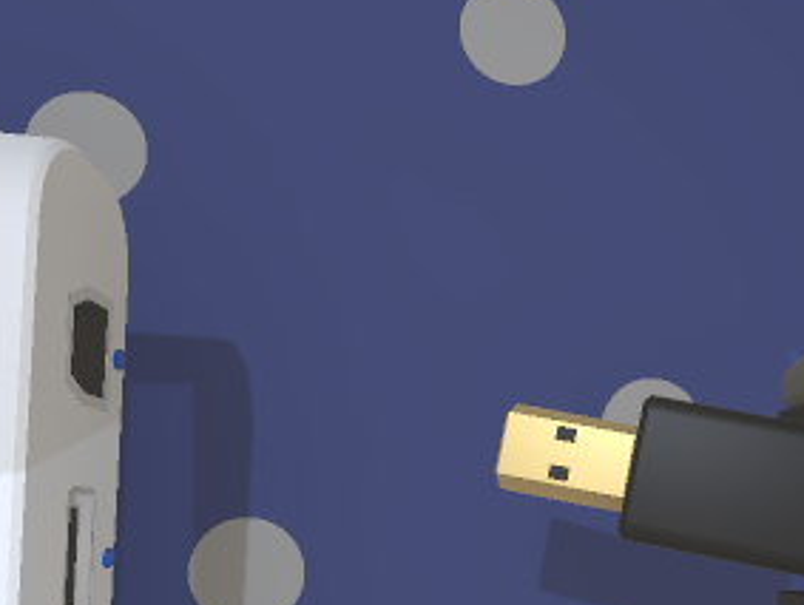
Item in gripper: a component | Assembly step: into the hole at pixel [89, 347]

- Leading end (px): (508,445)
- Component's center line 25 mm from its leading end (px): (773,496)
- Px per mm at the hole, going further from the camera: 4.5
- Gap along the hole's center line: 37.5 mm
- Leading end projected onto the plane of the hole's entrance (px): (77,420)
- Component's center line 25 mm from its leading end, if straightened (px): (762,460)
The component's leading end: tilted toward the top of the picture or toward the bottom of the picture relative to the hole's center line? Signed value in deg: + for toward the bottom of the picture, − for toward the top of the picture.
-6.8
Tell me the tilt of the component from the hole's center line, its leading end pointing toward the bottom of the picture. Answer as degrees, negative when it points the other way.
-6.8
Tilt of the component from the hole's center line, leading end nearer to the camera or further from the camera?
Further
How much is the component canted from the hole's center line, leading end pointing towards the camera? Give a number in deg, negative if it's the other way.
-15.5
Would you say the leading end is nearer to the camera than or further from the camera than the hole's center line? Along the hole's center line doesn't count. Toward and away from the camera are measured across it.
Nearer
